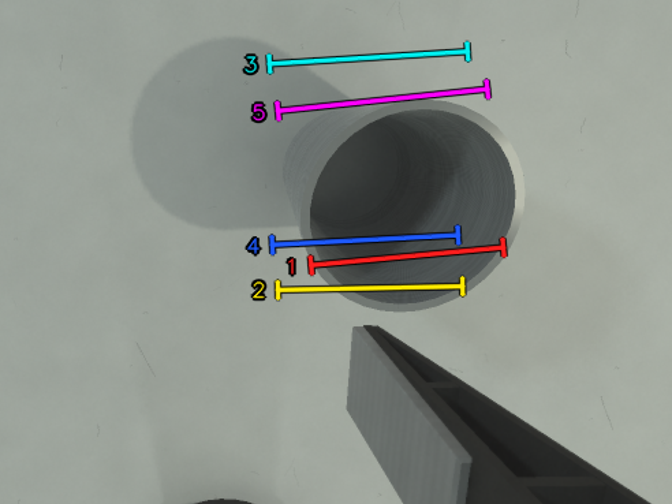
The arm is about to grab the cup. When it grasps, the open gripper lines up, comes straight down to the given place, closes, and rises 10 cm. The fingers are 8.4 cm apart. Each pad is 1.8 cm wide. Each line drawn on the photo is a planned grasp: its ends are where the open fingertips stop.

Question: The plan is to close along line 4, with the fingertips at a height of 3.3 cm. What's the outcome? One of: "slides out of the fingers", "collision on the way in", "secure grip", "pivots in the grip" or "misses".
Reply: secure grip
